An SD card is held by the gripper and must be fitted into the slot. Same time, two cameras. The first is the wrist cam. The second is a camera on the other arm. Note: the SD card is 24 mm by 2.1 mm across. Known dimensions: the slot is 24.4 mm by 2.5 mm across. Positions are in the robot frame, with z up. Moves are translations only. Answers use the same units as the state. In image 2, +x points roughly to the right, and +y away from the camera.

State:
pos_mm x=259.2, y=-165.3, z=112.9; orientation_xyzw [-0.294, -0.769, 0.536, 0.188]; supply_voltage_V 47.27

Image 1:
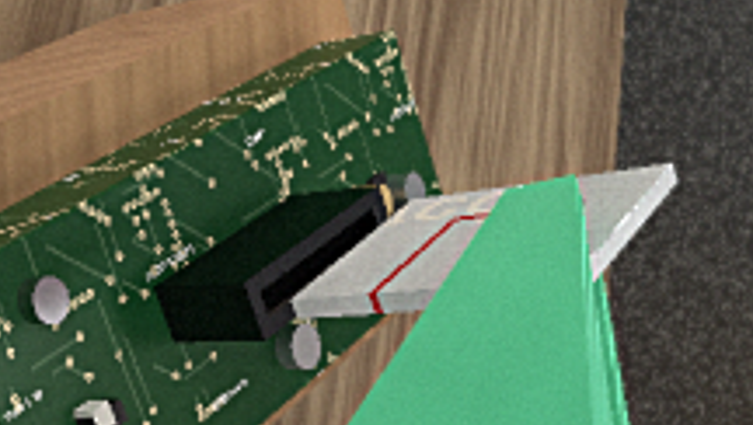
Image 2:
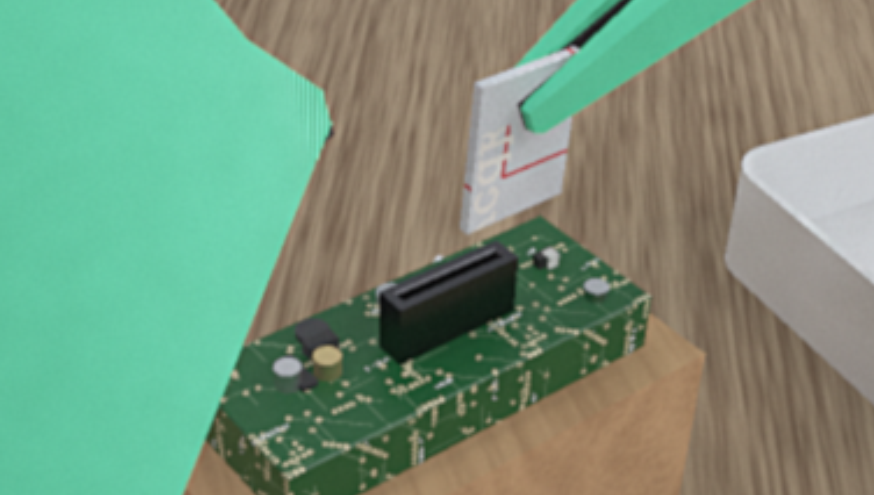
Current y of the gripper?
-165.3 mm

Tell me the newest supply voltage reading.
47.27 V

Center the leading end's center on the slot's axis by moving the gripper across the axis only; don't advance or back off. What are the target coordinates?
x=248.8, y=-170.3, z=112.9
